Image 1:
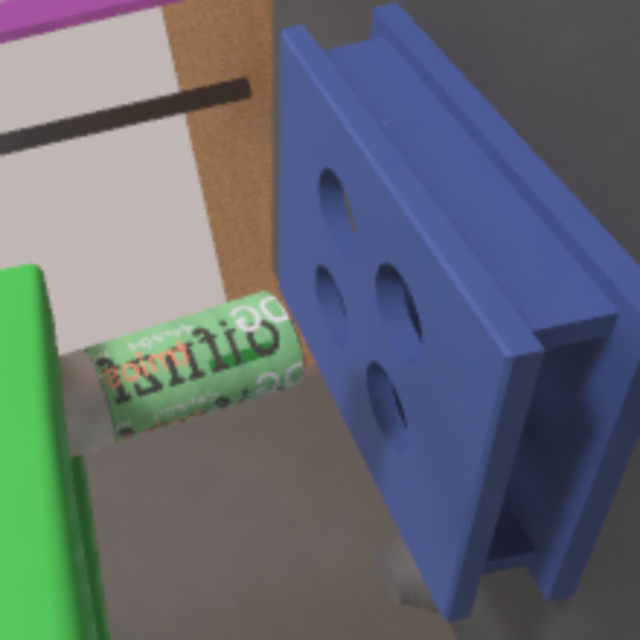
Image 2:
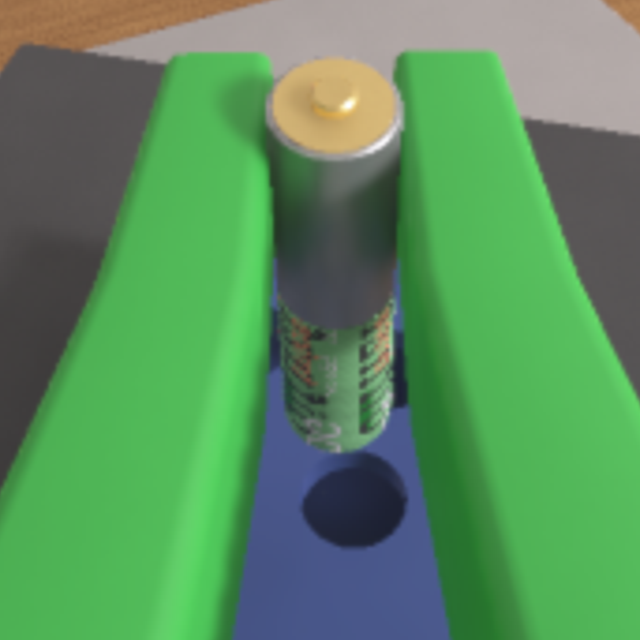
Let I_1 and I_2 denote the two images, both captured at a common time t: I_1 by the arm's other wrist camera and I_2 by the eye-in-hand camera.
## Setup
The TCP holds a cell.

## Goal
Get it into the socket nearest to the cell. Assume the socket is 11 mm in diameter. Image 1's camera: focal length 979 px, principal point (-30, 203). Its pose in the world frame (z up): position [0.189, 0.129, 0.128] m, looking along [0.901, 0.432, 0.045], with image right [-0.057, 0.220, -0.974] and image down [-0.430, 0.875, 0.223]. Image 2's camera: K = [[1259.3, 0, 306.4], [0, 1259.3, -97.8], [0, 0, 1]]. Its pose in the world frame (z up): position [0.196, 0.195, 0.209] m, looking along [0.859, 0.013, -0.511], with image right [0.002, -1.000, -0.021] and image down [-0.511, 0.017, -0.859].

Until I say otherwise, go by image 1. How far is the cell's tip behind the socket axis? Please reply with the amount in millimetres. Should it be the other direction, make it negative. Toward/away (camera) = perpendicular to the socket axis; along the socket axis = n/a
+2.8
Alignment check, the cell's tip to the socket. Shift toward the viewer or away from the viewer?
Toward
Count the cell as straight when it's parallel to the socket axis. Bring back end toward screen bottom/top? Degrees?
Toward screen top, 5°
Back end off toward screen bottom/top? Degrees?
Toward screen bottom, 5°
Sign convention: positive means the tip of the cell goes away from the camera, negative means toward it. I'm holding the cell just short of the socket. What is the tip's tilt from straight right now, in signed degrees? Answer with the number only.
7
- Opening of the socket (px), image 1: (398, 313)
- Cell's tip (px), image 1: (282, 336)
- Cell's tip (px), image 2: (336, 402)
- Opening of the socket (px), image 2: (353, 497)
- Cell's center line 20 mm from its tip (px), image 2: (335, 285)
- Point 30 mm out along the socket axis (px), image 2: (352, 291)
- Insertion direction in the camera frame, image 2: [0.02, 0.86, 0.51]
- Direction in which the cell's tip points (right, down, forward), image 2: [0.02, 0.77, 0.63]
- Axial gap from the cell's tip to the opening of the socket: 11.7 mm
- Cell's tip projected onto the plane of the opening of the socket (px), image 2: (338, 476)
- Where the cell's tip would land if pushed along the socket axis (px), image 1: (388, 313)
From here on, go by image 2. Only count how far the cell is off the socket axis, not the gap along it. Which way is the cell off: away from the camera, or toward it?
away
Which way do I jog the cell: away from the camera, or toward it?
toward
